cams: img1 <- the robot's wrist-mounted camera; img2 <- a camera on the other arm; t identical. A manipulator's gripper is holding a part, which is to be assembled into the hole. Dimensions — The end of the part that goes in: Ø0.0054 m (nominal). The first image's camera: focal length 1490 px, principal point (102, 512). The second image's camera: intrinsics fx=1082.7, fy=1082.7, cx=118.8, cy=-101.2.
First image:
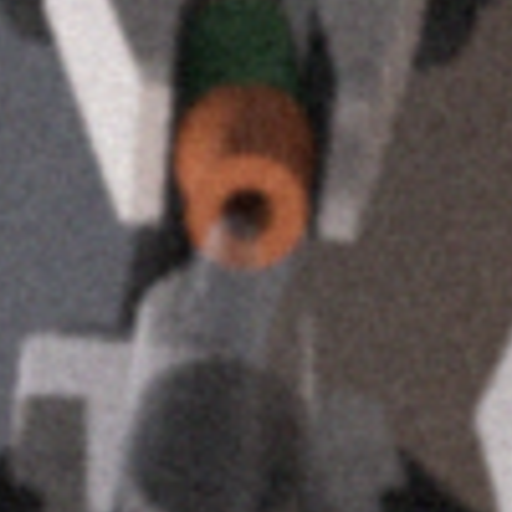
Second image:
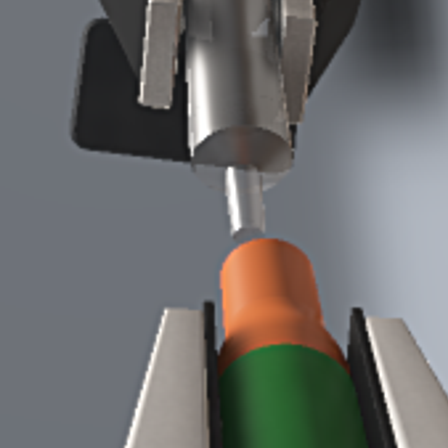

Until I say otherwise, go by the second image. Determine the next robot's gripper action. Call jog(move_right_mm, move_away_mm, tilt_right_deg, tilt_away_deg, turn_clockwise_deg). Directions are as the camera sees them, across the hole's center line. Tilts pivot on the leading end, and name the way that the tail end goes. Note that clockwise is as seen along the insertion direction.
jog(1.8, -1.6, -1, 18, 0)
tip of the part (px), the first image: (234, 234)
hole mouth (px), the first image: (246, 214)
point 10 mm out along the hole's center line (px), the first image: (248, 248)
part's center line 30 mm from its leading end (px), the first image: (213, 465)
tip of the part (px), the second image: (248, 236)
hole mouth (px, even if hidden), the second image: (267, 278)
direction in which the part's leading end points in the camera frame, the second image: [-0.02, 0.58, -0.81]
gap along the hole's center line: 11.8 mm
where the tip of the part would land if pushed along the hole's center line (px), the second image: (254, 290)
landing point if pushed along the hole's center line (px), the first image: (233, 194)
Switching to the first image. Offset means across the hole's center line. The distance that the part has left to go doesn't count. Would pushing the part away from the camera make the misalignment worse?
No
